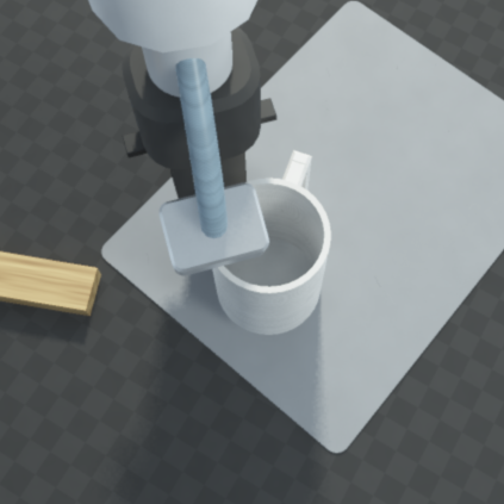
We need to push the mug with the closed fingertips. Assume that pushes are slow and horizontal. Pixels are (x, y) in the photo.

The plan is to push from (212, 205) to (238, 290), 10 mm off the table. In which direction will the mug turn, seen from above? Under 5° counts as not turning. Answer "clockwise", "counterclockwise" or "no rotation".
counterclockwise
